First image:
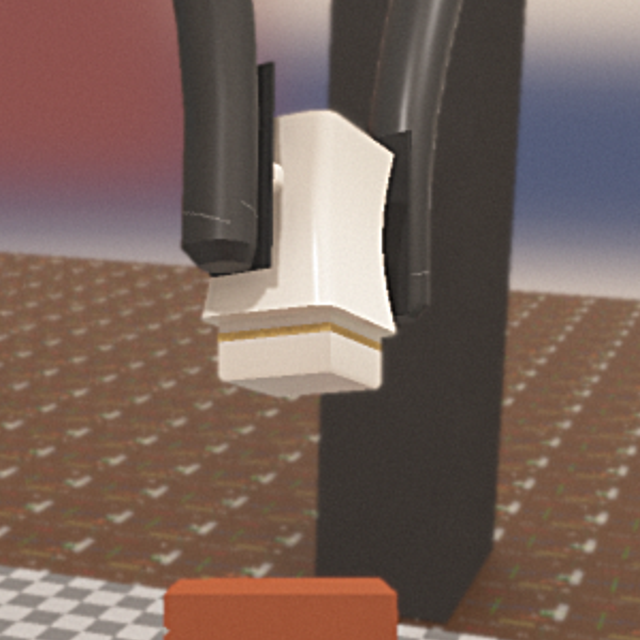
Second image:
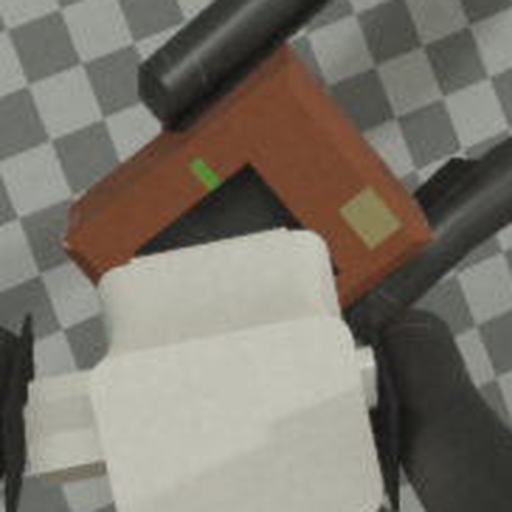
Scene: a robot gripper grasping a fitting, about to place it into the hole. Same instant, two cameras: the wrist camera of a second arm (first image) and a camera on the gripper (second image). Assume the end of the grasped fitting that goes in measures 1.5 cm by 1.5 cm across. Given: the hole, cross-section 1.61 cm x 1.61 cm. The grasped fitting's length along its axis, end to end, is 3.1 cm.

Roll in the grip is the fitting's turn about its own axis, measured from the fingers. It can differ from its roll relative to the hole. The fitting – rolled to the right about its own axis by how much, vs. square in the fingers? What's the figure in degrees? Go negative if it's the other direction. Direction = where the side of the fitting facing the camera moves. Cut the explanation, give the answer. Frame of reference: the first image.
10
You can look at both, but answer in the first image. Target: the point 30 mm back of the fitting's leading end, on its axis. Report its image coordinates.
(300, 150)
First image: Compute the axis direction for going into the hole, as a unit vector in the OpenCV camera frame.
[0.00, 0.99, -0.13]
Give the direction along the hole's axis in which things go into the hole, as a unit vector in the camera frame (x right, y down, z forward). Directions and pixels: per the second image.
[-0.02, -0.19, 0.98]
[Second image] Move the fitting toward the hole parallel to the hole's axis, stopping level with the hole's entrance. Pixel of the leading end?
(216, 240)
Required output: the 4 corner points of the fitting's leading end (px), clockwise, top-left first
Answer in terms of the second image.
(136, 260), (282, 229), (311, 368), (167, 398)
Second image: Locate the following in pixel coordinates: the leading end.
(224, 314)
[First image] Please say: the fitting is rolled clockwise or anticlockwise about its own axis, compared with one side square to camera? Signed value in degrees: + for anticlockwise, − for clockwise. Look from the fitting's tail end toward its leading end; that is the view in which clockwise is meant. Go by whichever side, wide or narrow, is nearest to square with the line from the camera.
-26
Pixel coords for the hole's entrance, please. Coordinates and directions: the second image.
(237, 262)
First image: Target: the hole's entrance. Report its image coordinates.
(274, 582)
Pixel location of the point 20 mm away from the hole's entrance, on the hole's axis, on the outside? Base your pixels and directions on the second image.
(245, 323)
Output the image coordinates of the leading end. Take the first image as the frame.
(301, 385)
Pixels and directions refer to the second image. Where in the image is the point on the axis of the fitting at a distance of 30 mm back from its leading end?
(236, 436)
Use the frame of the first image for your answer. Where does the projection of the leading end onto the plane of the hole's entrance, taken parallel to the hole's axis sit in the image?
(301, 582)
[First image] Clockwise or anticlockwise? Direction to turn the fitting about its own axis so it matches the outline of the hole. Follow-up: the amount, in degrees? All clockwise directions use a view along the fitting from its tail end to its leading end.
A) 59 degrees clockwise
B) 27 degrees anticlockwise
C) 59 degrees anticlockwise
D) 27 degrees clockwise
B
